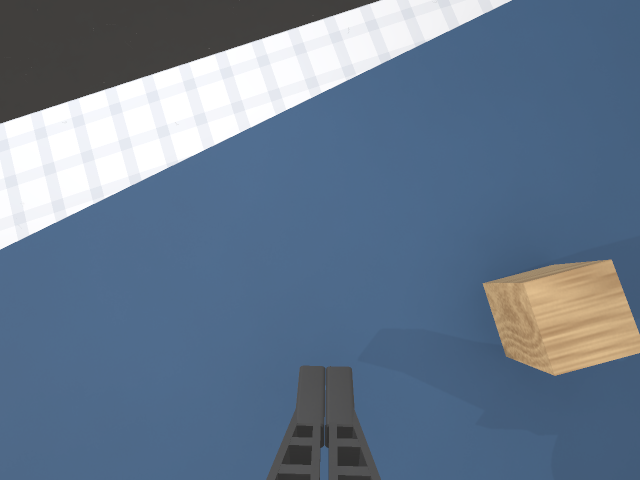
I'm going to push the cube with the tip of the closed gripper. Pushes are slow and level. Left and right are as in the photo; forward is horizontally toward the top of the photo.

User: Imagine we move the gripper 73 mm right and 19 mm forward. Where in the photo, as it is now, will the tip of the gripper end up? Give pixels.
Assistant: (532, 322)

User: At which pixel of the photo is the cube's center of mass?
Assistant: (553, 312)

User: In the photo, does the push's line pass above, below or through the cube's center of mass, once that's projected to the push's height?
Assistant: Through it

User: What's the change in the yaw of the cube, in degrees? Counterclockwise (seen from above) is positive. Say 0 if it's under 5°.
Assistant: 0
